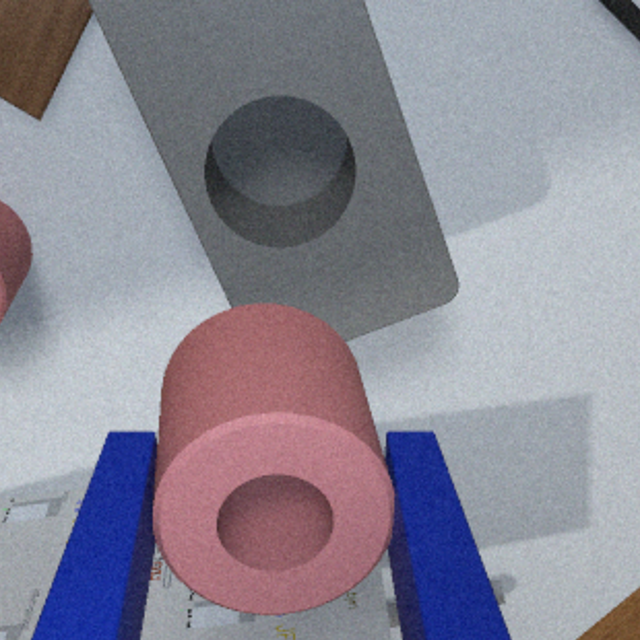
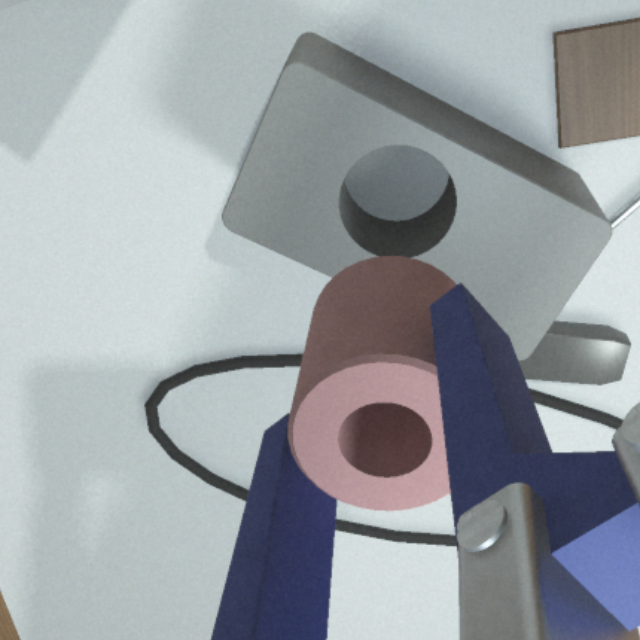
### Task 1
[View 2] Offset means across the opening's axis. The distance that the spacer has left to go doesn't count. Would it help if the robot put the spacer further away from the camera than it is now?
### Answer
Yes
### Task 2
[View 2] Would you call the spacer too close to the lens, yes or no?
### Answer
Yes
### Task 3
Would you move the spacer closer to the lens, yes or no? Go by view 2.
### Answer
No
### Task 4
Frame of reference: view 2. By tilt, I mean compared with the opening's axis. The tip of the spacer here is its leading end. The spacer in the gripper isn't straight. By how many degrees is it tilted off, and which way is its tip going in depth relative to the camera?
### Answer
2°, tip toward the camera
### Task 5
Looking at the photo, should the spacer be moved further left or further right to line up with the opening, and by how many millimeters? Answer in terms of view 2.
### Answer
Further right, 2 mm
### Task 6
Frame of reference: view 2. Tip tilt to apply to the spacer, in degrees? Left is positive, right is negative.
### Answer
+2°
